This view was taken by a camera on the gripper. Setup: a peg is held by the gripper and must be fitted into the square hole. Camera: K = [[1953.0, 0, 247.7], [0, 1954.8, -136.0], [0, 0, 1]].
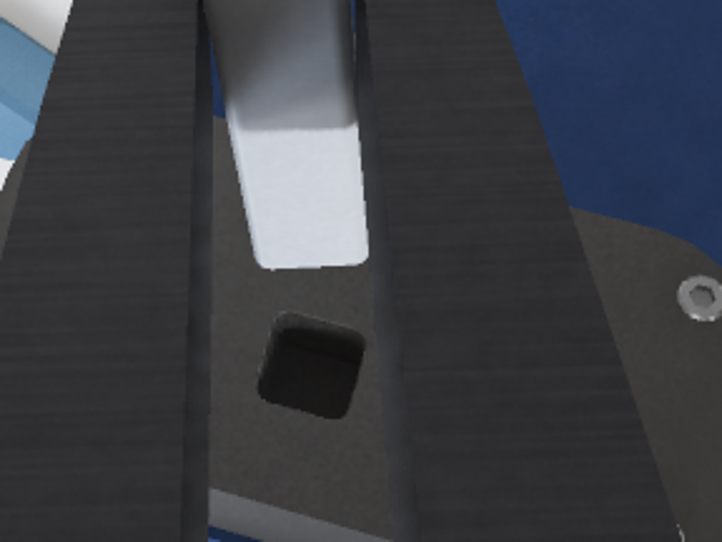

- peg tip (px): (310, 213)
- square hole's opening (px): (311, 364)
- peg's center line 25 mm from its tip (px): (284, 24)
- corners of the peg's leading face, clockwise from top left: (252, 164), (364, 158), (370, 263), (254, 270)
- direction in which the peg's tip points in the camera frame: [0.08, 0.56, 0.82]
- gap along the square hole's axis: 39.0 mm
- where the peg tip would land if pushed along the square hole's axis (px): (312, 403)
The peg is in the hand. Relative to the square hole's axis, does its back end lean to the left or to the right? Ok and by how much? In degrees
left, 3.2°
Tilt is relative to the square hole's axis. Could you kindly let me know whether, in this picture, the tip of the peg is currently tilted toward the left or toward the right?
The tip is tilted toward the right.
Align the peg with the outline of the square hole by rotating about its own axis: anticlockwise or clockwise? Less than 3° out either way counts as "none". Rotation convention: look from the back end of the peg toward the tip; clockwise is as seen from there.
clockwise
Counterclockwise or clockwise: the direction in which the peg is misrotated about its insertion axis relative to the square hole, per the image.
counterclockwise
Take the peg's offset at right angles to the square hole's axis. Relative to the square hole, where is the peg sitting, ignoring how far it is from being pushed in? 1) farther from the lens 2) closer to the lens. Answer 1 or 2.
2
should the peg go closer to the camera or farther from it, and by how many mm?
farther from the camera, 3.3 mm
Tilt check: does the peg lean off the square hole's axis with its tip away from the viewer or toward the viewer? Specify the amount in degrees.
toward, 1.0°
